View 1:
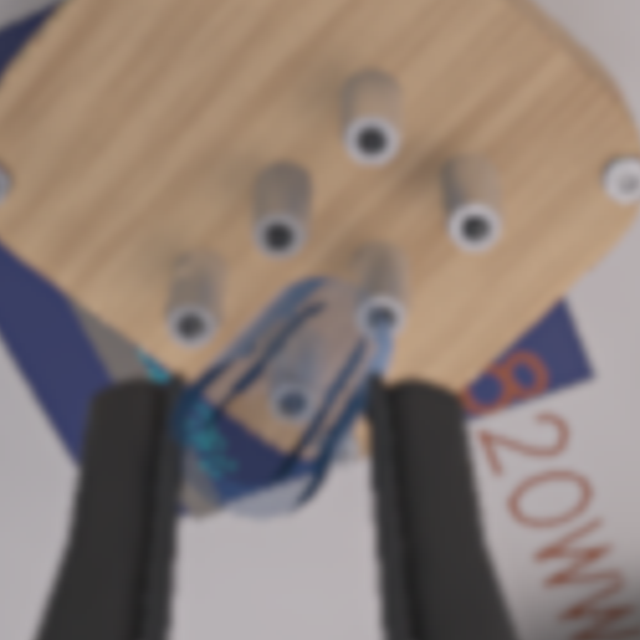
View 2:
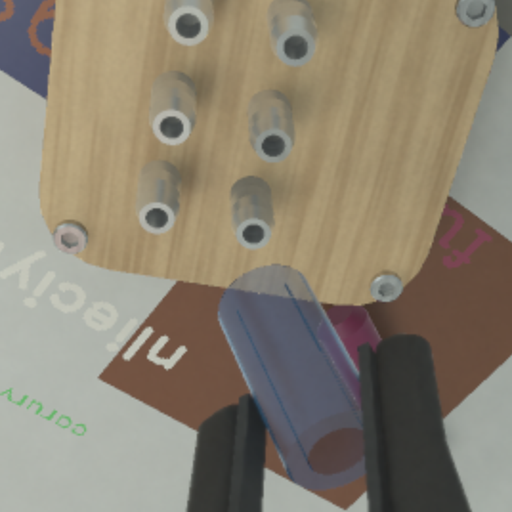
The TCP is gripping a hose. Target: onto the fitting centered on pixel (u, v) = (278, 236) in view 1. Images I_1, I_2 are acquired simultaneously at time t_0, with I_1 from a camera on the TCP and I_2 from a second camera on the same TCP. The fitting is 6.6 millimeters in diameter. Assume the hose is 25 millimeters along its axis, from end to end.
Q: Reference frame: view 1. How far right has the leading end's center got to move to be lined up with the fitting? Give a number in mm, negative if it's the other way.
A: -5.2

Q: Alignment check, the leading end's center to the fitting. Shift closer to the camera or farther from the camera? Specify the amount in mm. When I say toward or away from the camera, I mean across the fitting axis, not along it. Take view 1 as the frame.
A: 4.9 mm farther

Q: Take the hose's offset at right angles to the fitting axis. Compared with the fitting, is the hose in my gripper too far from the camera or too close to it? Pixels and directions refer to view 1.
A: It's too close to the camera.

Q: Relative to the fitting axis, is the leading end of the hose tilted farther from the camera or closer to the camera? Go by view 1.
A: farther

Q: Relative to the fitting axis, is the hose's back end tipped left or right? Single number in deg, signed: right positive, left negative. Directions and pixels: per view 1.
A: -11
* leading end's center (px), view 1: x=325, y=342
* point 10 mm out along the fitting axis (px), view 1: x=273, y=281
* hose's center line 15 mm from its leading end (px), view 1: x=285, y=395
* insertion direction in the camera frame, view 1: [0.05, -0.51, 0.86]
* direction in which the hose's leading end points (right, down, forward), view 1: [0.23, -0.29, 0.93]
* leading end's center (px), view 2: x=264, y=302
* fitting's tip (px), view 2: x=273, y=145
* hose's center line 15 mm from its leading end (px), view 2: x=305, y=385
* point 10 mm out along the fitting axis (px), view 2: x=277, y=178
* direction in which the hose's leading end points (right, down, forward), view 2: [-0.34, -0.66, 0.67]
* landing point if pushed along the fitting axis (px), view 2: x=255, y=189
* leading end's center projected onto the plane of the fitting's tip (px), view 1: x=332, y=197
